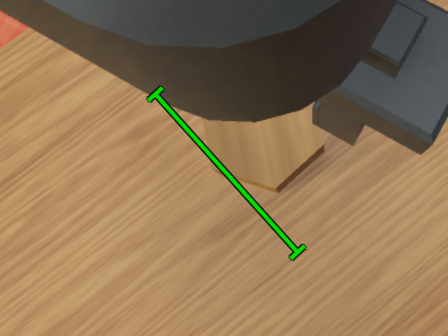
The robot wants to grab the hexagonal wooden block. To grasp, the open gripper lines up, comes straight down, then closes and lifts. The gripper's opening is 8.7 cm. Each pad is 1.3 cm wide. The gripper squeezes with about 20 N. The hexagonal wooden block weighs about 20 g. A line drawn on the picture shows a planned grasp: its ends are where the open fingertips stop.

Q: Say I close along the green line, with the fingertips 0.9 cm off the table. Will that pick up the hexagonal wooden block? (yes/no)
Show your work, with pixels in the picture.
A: Open fingertips: (155, 94) and (297, 252)
Way in: clear.
The fingers overlap it by 1.0 cm from their tips.
They meet a corner or a slope.
That's too steep for friction to hold.
Answer: no
